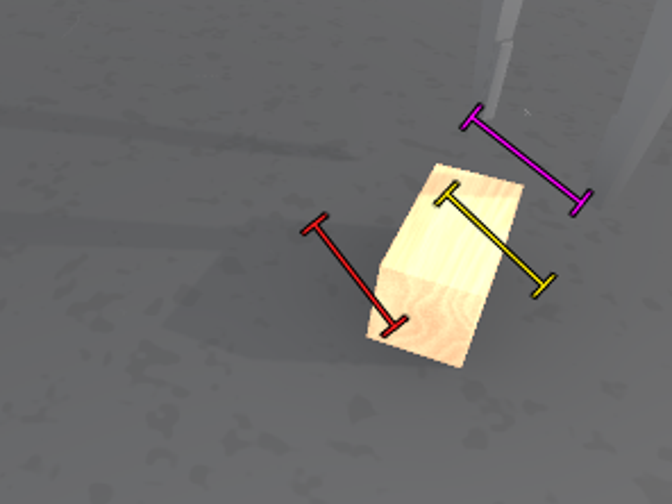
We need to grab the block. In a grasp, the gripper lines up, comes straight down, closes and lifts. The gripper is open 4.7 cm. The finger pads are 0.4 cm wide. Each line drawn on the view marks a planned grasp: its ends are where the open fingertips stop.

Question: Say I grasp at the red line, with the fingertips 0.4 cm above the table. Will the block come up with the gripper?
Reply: No.
